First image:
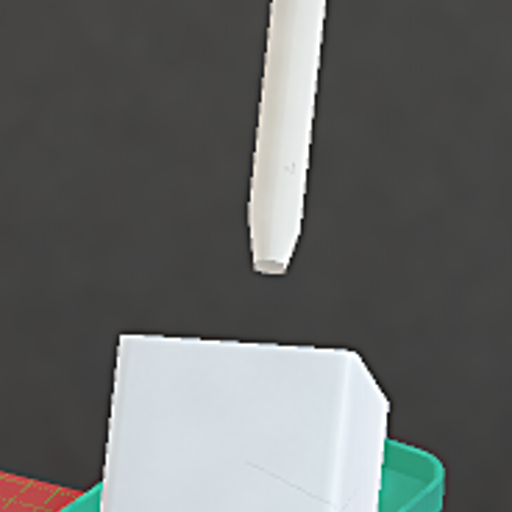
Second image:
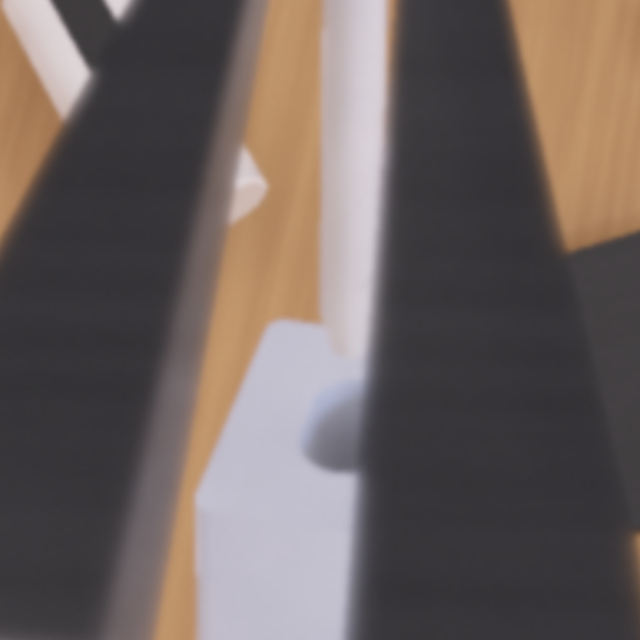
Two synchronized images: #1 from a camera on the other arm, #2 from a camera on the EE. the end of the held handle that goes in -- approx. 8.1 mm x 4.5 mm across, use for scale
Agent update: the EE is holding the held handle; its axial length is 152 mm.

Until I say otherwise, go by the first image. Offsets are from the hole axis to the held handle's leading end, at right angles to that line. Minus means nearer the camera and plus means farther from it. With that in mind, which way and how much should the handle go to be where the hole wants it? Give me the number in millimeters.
+1 mm
